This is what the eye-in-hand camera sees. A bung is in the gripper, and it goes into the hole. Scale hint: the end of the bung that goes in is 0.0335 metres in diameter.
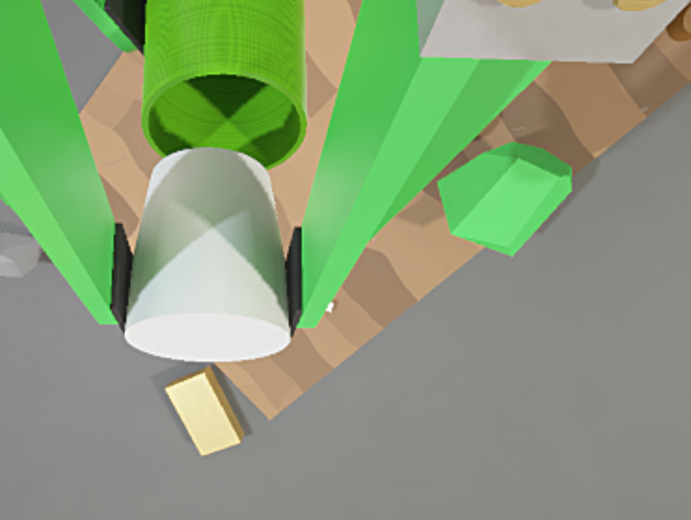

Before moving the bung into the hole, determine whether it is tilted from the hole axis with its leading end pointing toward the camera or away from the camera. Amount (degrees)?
0°
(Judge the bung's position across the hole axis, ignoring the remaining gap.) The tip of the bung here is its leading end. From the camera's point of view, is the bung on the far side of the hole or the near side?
The far side
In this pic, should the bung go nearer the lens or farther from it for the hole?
Nearer
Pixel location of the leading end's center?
(211, 184)
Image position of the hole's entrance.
(224, 130)
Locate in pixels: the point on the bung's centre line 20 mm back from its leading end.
(209, 265)
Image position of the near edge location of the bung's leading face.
(210, 147)
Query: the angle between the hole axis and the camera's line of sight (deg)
54°
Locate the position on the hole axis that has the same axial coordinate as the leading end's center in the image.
(224, 168)
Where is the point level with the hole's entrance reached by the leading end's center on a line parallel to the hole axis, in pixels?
(211, 148)
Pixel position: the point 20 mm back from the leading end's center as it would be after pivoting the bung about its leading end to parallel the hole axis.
(209, 265)
